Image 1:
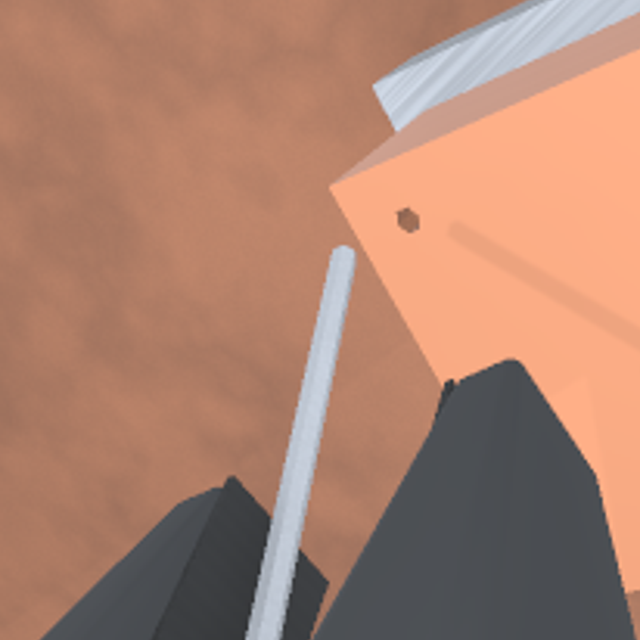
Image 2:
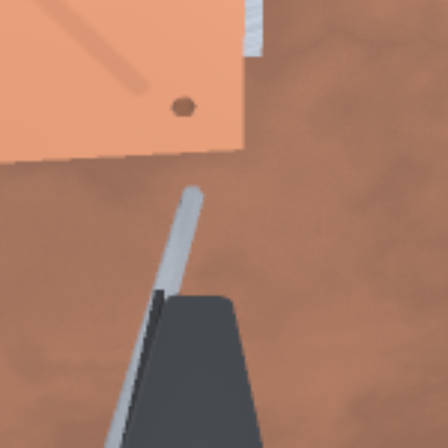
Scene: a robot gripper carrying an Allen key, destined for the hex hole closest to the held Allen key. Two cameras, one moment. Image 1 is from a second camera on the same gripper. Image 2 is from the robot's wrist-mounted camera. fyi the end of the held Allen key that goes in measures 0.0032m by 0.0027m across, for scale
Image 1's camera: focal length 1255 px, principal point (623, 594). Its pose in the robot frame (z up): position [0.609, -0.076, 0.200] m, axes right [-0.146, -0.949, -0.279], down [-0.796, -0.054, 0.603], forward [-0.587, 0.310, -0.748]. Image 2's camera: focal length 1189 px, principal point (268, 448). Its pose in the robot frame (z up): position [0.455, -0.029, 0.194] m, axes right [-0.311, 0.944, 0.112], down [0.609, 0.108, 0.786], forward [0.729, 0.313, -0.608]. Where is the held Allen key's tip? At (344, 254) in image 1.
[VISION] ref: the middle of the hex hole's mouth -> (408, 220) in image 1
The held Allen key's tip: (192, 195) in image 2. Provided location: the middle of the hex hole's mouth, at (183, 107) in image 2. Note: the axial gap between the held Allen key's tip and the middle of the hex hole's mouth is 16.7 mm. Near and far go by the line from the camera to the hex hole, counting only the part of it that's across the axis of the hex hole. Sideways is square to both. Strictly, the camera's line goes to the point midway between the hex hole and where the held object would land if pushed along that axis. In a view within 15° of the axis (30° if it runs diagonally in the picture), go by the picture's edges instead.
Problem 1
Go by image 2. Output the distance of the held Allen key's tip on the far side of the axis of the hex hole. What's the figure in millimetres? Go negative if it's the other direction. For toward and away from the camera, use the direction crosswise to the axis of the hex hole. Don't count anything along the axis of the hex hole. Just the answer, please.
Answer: 2.3
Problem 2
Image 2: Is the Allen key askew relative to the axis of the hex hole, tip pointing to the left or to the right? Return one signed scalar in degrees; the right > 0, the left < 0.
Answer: 9
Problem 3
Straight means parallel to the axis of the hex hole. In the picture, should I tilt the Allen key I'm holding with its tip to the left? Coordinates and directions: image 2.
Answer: Yes
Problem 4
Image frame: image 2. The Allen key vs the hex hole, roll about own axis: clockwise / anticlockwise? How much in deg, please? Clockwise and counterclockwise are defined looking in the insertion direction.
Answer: Can't tell exactly from this view: somewhere between 5° clockwise and 27° anticlockwise. I'd look again from closer, or from another side.
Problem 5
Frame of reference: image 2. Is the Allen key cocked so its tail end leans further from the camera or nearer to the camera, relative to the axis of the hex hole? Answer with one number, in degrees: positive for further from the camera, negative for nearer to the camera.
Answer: -19
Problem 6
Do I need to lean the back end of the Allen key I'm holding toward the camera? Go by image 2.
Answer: No.
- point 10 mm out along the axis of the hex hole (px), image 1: (376, 249)
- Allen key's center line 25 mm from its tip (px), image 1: (316, 387)
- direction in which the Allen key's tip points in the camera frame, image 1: [-0.01, -0.77, 0.64]
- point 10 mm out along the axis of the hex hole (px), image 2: (188, 151)
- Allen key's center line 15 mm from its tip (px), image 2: (179, 241)
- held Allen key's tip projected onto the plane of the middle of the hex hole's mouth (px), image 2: (184, 120)
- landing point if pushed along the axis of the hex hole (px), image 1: (399, 205)
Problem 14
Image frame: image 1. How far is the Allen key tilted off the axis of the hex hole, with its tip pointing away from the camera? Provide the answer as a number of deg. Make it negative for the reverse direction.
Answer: 5
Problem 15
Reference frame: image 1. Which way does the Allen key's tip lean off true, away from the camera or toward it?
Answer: Away
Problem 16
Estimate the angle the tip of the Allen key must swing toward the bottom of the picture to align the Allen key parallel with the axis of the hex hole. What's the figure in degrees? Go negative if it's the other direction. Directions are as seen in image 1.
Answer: 20
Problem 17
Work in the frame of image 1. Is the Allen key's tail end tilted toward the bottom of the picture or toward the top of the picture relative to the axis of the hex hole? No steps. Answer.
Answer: down
